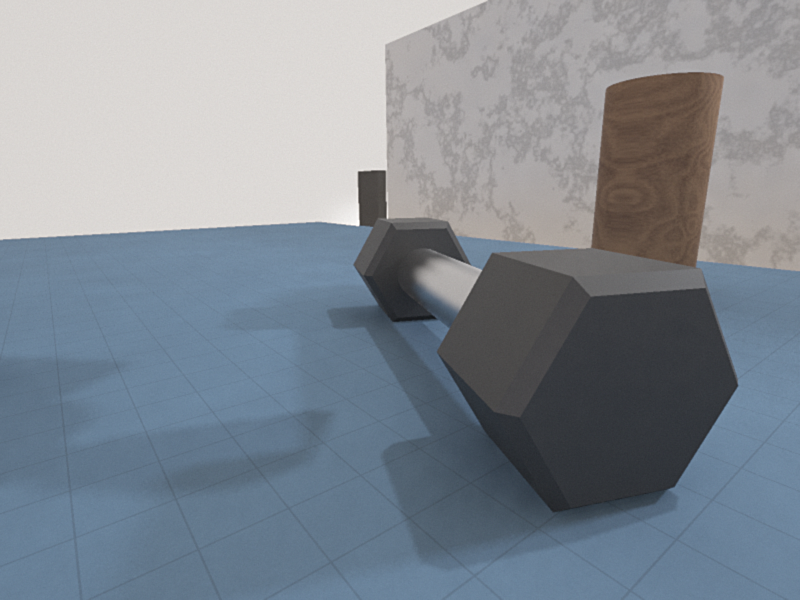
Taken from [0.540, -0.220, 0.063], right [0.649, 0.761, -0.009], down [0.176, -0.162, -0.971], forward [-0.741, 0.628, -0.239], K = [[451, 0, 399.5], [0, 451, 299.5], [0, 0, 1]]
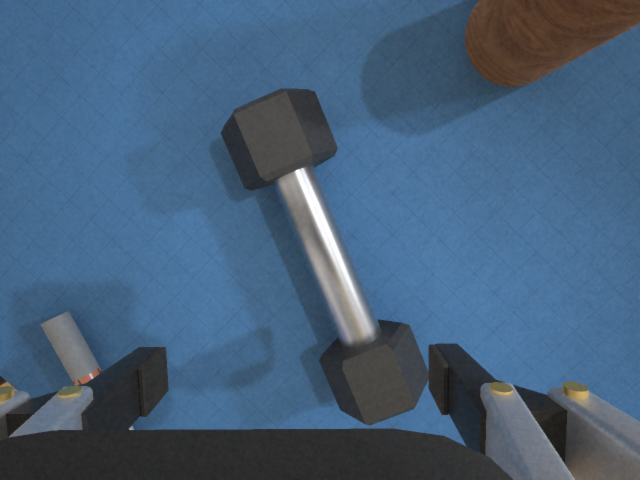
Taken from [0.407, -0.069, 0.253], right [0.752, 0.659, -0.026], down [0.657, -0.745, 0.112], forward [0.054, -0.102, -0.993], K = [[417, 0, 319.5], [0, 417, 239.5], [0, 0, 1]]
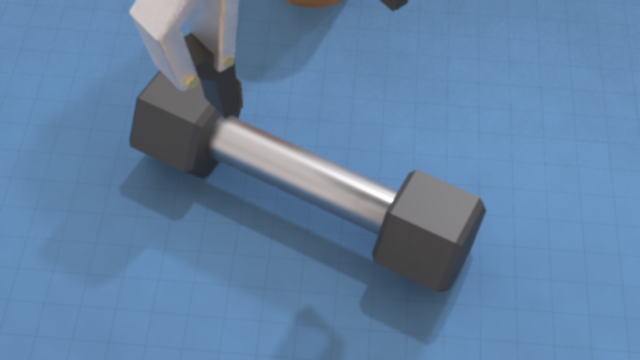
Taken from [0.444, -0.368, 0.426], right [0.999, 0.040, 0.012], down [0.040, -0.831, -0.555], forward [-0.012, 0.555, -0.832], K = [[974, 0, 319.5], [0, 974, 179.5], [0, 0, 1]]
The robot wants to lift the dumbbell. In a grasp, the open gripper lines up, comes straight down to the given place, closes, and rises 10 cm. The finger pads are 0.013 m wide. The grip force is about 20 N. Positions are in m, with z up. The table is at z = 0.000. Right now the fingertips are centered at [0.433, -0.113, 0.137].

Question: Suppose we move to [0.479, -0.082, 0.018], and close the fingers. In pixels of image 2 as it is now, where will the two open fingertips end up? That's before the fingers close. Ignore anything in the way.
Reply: [344, 294] and [477, 292]

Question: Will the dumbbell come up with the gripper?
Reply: No.
